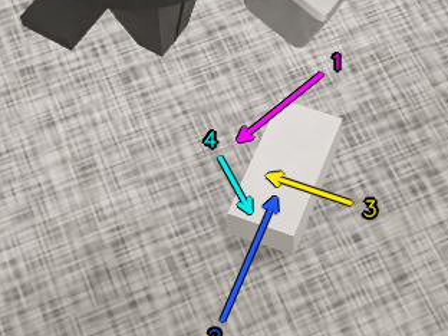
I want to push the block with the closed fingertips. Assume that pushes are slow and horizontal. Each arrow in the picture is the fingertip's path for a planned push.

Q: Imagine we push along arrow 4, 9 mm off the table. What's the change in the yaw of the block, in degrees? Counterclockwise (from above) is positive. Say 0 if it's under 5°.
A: 25
